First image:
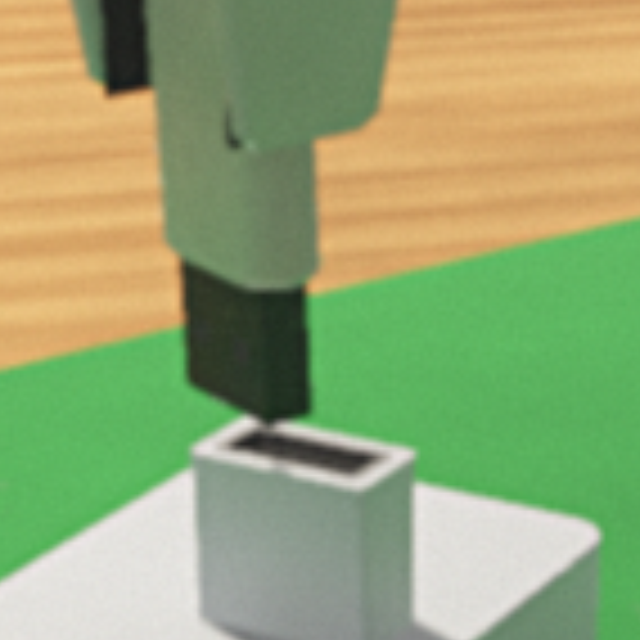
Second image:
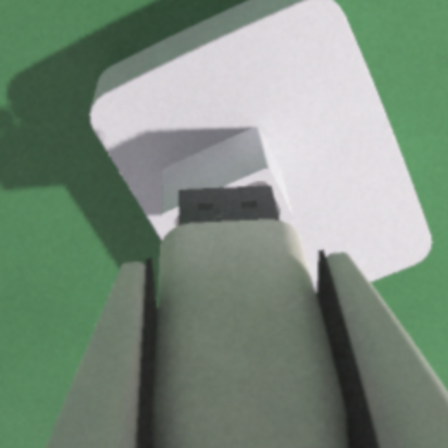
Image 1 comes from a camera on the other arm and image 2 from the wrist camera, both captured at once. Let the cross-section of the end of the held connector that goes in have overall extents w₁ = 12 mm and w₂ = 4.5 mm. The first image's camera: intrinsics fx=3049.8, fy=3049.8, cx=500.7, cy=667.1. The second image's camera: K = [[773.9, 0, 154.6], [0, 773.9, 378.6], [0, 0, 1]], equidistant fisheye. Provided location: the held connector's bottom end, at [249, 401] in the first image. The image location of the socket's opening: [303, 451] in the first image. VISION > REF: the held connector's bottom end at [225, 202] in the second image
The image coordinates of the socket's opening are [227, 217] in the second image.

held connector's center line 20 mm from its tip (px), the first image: [235, 161]
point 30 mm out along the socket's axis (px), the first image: [296, 94]
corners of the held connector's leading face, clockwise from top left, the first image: [184, 386], [230, 372], [315, 416], [268, 430]
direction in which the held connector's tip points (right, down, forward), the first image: [0.01, 0.89, 0.46]
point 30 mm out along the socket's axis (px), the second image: [243, 351]
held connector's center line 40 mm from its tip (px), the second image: [247, 404]
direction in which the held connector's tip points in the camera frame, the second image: [0.03, -0.62, 0.78]
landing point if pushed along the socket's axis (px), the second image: [223, 182]
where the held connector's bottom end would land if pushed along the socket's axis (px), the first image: [251, 468]

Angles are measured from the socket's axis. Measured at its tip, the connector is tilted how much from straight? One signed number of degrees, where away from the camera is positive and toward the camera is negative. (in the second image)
+2°

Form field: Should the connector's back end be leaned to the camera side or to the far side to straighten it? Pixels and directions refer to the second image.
The back end should be leaned 2° to the far side.

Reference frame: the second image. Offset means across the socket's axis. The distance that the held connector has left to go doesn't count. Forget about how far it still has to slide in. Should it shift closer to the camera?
No

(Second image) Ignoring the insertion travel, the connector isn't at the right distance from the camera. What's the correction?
Move it farther from the camera.

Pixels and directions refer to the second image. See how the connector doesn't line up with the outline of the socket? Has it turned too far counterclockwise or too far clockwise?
clockwise

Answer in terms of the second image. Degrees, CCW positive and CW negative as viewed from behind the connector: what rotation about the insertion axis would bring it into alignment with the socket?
23°
